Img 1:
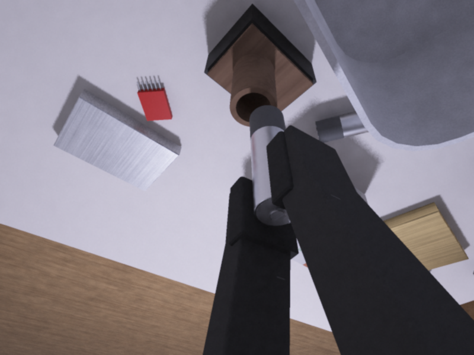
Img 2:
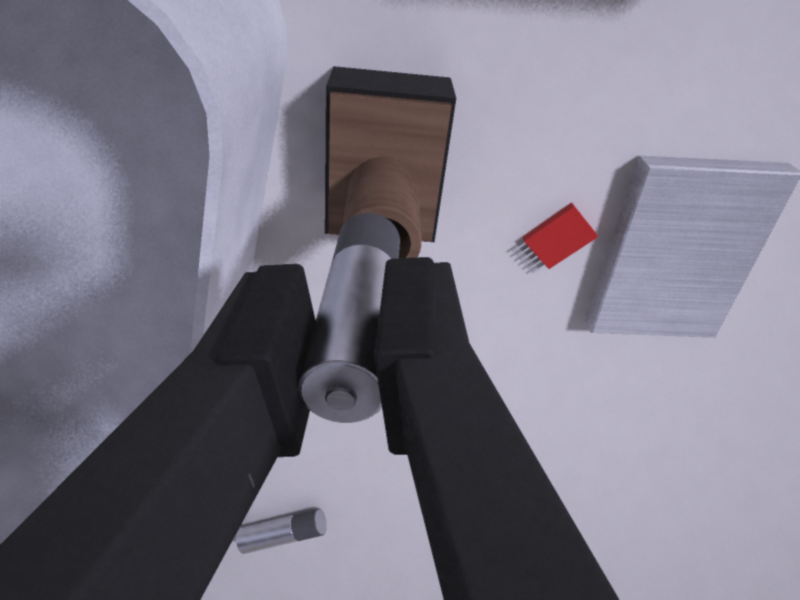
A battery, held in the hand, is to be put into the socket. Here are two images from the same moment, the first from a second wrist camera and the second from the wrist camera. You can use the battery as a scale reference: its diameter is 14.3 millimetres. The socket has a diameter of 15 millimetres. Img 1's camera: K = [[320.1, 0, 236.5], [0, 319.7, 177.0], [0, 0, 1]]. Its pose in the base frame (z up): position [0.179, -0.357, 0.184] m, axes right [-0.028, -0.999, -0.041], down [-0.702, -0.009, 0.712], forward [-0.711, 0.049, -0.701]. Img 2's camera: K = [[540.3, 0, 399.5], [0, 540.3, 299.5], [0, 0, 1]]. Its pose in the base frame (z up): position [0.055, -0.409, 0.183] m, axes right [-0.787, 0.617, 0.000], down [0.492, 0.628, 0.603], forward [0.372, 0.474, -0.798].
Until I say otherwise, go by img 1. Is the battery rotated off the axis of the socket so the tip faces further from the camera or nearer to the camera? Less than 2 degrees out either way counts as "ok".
ok
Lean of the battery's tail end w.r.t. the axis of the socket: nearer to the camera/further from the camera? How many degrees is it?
nearer, 1 degree
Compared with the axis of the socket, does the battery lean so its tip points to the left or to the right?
left
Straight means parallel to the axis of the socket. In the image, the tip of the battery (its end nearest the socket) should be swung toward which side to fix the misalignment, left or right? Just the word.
right
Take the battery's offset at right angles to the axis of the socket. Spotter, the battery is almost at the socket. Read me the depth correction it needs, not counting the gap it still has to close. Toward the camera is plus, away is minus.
+1.5 mm
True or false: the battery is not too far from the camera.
False
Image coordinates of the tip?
(266, 119)
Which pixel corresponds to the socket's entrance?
(253, 108)
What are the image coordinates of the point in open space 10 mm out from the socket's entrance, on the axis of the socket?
(253, 122)
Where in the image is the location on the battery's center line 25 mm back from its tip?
(271, 158)
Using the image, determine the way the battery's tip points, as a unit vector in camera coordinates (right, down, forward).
[0.00, -0.70, 0.72]
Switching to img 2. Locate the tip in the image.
(369, 239)
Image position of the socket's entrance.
(380, 243)
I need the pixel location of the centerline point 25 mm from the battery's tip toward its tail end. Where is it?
(358, 302)
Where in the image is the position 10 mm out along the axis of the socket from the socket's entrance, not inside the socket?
(379, 265)
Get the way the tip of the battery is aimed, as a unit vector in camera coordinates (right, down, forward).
[0.04, -0.59, 0.81]
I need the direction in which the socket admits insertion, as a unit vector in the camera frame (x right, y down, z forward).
[0.00, -0.60, 0.80]
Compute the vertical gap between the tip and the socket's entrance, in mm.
6.6 mm
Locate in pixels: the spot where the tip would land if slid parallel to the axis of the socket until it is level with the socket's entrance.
(370, 225)
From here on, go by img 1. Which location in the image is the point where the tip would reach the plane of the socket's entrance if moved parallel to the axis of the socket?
(266, 110)
